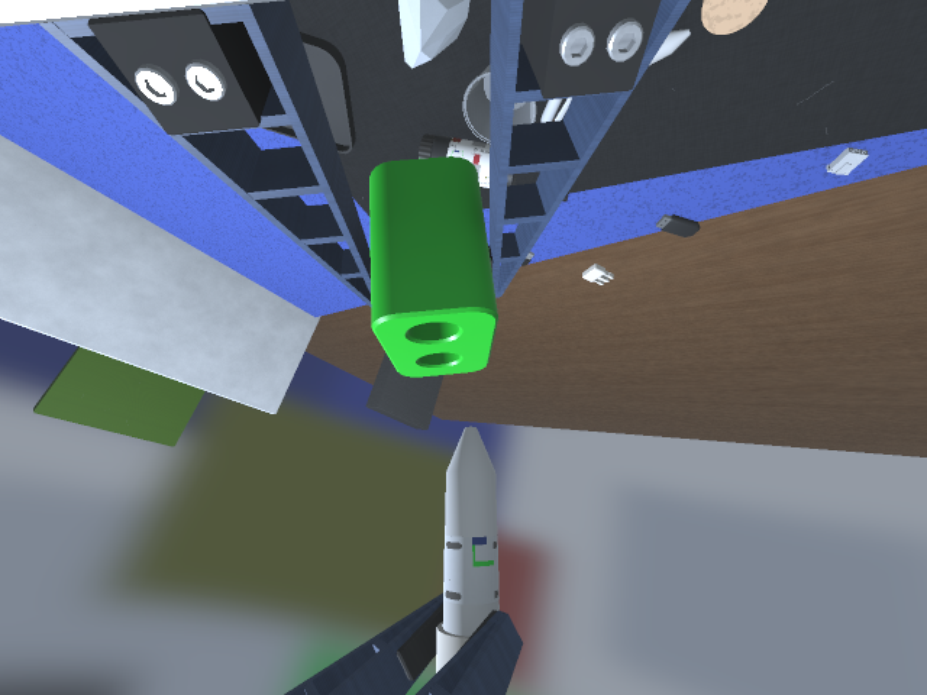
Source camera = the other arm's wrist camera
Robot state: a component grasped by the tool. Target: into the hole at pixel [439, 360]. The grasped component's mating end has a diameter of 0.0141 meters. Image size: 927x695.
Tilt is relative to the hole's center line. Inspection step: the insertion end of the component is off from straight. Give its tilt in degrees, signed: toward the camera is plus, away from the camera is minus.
-3°

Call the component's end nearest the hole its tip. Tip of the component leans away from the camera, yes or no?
Yes

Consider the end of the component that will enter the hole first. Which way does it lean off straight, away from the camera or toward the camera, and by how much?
Away from the camera, 3°

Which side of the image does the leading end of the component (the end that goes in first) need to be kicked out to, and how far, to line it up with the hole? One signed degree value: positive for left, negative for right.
6°

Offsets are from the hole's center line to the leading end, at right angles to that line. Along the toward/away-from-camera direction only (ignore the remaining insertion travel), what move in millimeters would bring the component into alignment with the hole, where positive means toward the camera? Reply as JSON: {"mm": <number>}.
{"mm": -10.2}

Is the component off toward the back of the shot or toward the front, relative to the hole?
Toward the front

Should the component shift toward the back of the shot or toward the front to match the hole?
Toward the back

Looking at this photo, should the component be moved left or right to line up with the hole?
It should be moved left.

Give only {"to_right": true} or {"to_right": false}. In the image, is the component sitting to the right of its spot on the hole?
{"to_right": true}

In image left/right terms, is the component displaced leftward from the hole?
No
